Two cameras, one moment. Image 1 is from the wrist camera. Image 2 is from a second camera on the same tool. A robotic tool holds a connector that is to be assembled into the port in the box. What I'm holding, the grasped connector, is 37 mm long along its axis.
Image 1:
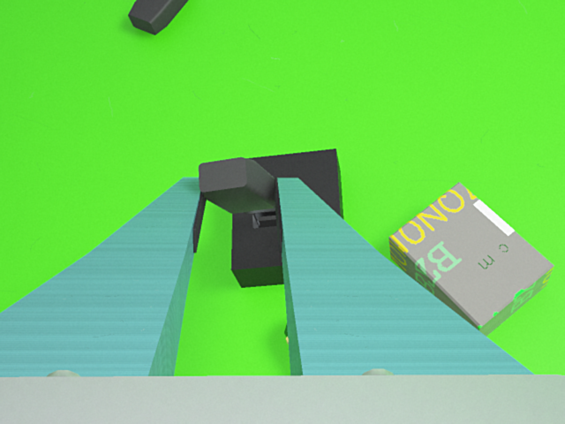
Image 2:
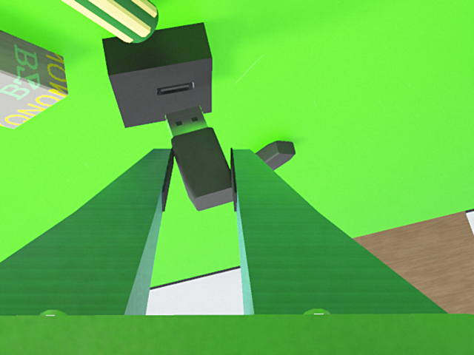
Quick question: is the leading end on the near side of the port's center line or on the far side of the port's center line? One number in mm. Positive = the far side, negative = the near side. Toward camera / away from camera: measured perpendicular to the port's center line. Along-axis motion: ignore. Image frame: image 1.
0

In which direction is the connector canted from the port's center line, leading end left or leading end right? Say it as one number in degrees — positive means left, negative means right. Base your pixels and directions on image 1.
-10.6

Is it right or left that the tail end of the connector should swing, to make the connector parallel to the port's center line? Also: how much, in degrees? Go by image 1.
right, 10.6°

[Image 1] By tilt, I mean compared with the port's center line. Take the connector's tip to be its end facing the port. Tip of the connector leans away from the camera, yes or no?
Yes

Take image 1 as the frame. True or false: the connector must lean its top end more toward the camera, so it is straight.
False
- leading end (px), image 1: [264, 204]
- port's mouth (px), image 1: [273, 218]
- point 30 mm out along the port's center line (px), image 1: [252, 165]
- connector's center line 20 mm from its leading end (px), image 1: [243, 189]
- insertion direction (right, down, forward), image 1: [0.17, 0.48, 0.86]
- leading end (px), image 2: [183, 114]
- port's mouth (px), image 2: [175, 88]
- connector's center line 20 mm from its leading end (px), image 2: [199, 157]
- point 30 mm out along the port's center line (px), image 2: [192, 169]
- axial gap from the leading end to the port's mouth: 10 mm
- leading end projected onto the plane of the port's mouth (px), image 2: [177, 87]
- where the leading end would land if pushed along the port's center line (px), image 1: [270, 220]

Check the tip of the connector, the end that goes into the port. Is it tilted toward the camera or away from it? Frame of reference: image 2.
Away from it

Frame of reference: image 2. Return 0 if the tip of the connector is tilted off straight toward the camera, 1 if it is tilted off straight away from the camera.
1
